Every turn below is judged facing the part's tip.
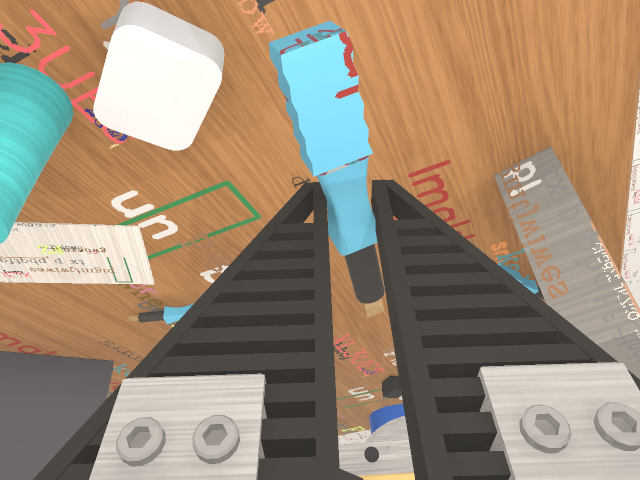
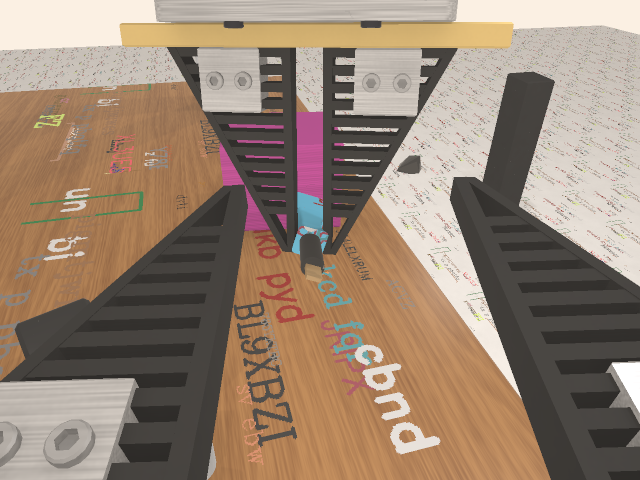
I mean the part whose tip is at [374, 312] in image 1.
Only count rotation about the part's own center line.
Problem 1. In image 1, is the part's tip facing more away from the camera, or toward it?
Away

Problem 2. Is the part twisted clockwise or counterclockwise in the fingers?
Clockwise
